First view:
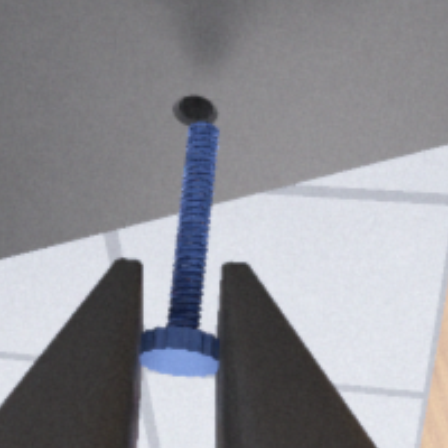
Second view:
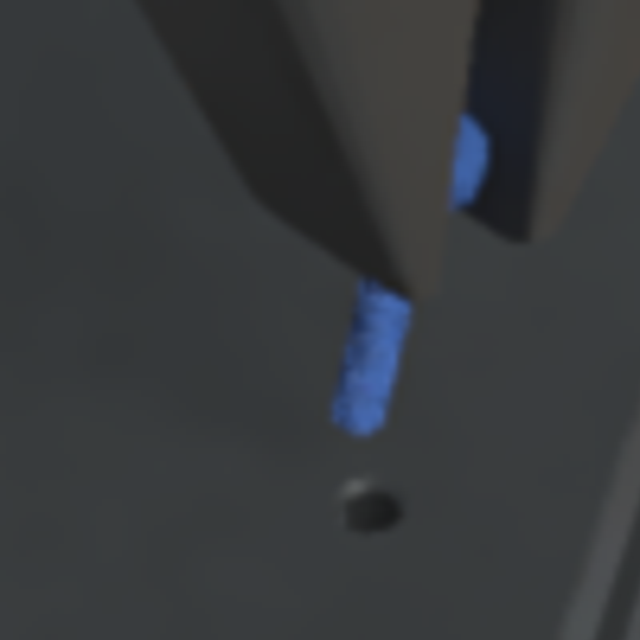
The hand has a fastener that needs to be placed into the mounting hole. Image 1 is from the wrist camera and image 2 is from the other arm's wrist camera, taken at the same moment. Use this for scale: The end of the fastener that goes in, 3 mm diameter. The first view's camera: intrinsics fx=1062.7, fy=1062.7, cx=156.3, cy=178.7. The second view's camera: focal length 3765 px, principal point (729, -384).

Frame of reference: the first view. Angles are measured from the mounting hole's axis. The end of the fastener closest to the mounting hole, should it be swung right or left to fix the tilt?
It should be swung right.
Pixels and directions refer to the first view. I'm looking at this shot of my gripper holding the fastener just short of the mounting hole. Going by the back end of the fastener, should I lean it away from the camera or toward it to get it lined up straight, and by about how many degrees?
Toward the camera, 12.8°
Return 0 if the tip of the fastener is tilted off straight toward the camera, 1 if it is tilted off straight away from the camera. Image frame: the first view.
0
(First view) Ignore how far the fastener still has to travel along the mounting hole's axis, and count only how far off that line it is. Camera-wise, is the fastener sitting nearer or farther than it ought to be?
nearer
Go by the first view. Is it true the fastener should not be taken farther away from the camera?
No
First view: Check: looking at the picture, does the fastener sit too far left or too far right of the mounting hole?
Too far right
